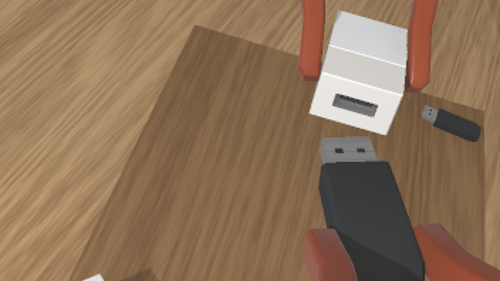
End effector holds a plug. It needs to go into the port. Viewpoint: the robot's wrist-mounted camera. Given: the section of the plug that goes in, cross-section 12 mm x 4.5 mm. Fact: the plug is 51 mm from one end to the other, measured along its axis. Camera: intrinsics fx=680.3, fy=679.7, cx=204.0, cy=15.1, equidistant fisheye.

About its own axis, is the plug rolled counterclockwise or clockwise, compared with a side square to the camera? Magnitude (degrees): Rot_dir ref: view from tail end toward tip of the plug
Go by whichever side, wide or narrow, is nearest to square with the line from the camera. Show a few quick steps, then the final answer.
Across its tip, its midline runs from (320,144) to (368,143)
Square to the camera, that would run from (321,151) to (368,137)
So it's rolled about 20° clockwise
Final answer: clockwise, 20°
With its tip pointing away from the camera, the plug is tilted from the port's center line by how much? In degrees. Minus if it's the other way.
8
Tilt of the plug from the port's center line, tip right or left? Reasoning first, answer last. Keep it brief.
Tip at (344,144)
30 mm back along its center line: (368,227)
If it were straight, that would be at (324,237)
The difference has a component of 40.6 px right
At about 4.73 px/mm, that's 40.6 / 4.73 = 8.6 mm
Its tail end leans asin(8.6 / 30) = 17° that way, so its tip points left
Final answer: left
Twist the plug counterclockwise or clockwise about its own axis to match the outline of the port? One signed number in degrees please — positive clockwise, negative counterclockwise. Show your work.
Across its tip, its midline runs from (320,144) to (368,143)
Matched to the port, that would run from (321,141) to (367,146)
So it's rolled about 8° counterclockwise
Final answer: 8
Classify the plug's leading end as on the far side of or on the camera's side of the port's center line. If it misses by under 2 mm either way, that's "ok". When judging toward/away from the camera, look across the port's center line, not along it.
camera's side
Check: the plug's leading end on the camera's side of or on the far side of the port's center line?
camera's side
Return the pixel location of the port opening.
(355,105)
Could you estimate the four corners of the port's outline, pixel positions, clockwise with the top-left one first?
(336,93), (378,105), (373,117), (331,105)
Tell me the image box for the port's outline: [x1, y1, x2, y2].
[331, 93, 378, 117]
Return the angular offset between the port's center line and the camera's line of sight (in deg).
39°
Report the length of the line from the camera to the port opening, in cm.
18.9 cm
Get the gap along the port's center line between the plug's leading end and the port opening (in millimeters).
23.6 mm
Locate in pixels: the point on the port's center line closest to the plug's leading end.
(343,164)
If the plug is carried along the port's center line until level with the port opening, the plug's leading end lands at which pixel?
(356,86)
